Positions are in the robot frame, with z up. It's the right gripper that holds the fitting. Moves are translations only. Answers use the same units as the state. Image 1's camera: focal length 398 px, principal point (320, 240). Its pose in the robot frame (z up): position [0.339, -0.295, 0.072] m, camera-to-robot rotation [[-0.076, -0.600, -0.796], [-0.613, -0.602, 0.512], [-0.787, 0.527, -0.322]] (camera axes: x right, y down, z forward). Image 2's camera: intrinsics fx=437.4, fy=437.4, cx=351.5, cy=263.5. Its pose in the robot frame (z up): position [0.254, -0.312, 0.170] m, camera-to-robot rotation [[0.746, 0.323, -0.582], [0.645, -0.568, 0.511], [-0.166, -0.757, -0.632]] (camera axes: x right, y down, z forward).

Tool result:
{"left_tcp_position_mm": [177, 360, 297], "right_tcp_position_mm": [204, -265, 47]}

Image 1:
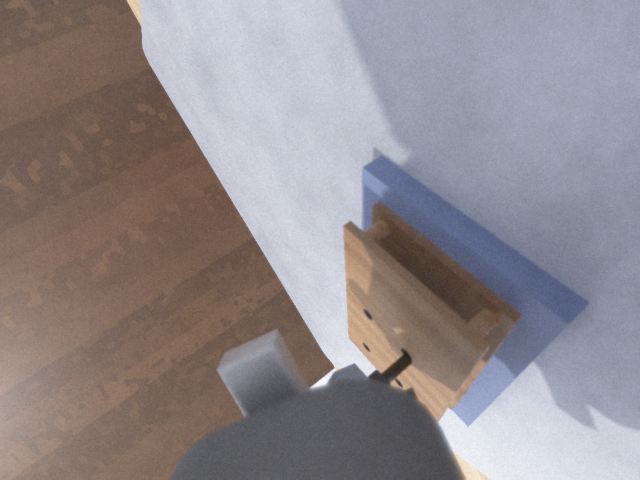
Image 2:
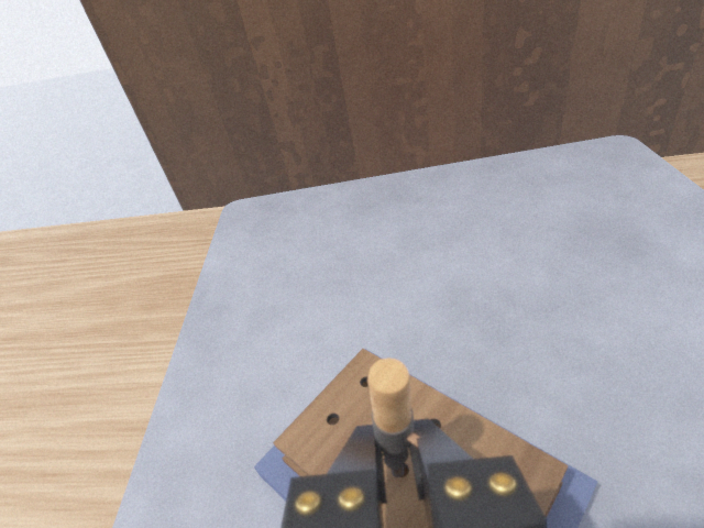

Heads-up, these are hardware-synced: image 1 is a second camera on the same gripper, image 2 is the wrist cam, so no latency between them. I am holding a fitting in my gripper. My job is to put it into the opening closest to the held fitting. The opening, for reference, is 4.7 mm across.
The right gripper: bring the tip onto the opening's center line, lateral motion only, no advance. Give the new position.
[205, -264, 47]
